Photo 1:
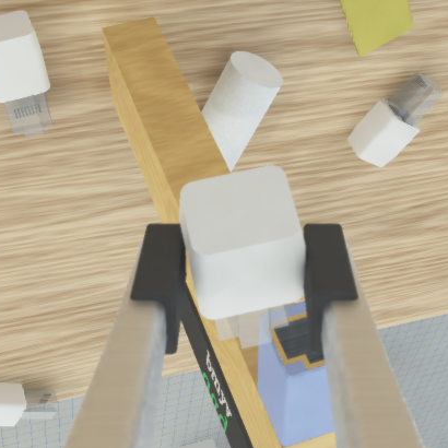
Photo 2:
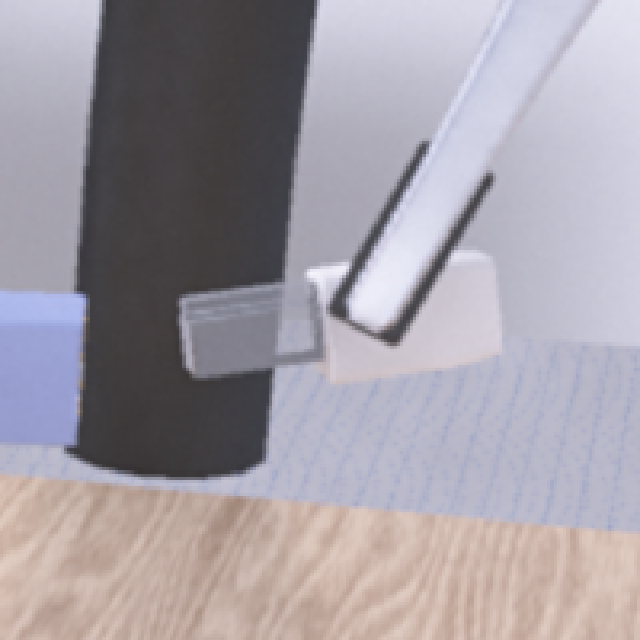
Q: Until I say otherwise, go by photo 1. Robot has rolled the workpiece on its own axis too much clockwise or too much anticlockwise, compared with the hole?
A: clockwise
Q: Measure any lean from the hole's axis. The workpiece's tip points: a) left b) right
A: b
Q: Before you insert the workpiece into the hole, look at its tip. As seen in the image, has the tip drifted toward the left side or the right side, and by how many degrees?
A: The right side, 2 degrees
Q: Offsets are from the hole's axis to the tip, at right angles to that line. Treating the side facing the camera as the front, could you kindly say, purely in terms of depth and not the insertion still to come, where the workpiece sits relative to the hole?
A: In front of it
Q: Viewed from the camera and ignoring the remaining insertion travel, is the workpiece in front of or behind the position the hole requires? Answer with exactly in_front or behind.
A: in_front
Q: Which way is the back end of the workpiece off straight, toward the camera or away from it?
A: Toward the camera, by 12°.
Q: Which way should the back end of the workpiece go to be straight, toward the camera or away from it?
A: Away from the camera, by 12°.
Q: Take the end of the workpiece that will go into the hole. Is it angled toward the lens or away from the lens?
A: Away from the lens
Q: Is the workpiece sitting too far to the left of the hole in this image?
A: Yes
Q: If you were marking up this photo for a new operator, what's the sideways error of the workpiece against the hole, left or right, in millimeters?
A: Left, 10.9 mm
